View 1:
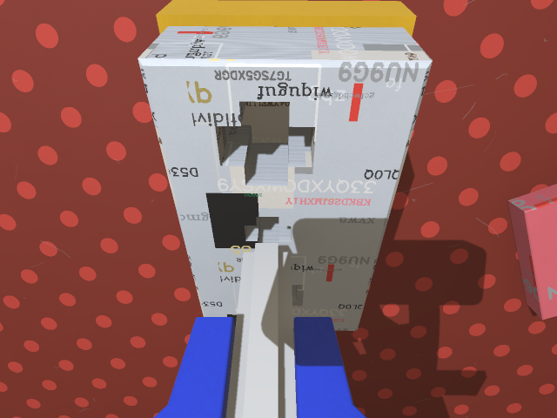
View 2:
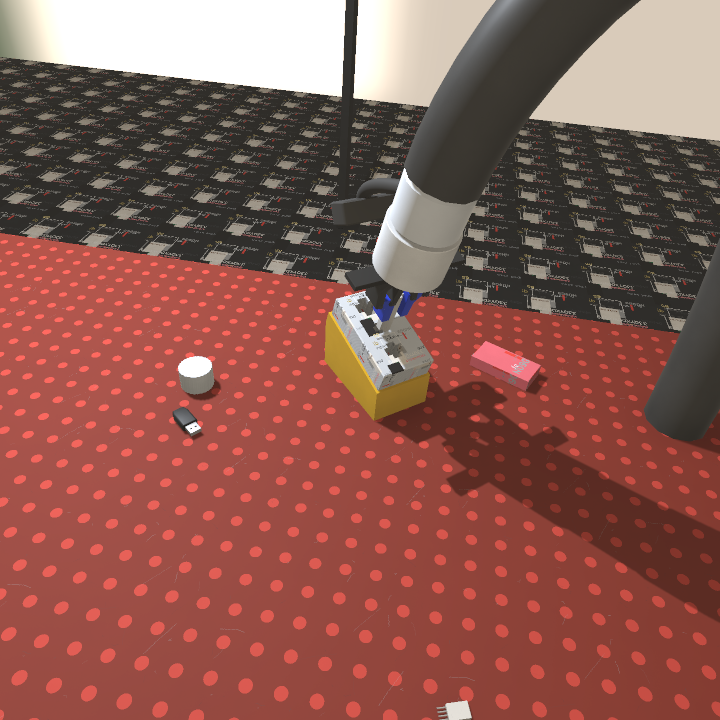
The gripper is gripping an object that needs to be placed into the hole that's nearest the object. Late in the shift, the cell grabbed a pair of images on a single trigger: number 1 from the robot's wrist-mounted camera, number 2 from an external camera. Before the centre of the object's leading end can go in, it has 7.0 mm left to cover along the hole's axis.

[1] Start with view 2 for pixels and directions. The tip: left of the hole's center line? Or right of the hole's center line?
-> Right
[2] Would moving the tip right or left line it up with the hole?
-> Left
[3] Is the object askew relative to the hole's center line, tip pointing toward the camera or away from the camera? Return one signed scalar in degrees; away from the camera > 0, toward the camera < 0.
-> -2.1
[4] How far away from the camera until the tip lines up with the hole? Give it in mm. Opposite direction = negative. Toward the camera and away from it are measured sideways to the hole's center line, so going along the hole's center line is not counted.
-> 2.6
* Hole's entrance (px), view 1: (268,233)
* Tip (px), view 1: (267,259)
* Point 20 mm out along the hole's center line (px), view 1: (264,288)
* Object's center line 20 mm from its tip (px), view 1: (265,319)
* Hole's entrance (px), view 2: (379,327)
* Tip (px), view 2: (383,326)
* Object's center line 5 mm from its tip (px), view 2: (384,323)
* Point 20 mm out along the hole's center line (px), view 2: (384,315)
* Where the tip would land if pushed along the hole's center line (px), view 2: (381,330)
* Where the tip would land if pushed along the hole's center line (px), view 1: (268,242)
